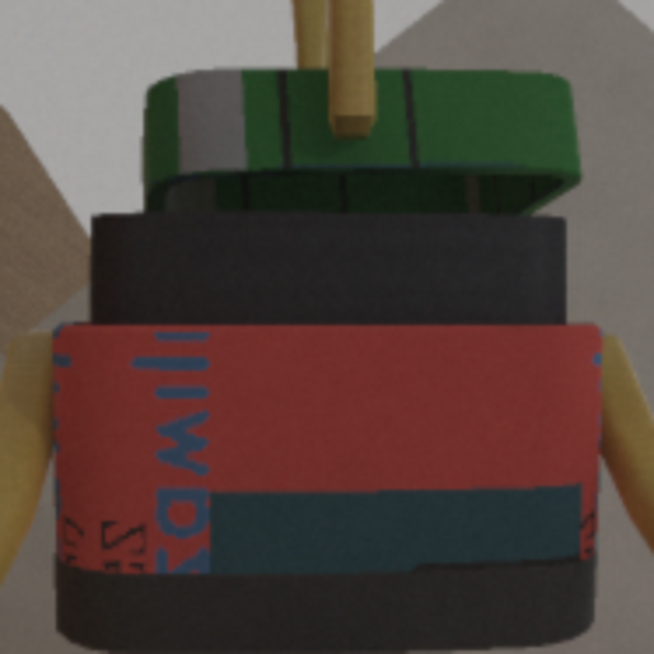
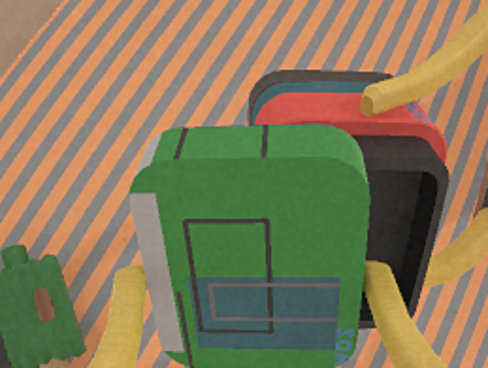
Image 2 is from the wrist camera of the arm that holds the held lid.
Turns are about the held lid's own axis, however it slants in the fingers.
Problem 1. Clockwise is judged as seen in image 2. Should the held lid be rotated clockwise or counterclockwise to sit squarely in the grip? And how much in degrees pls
clockwise, 5°
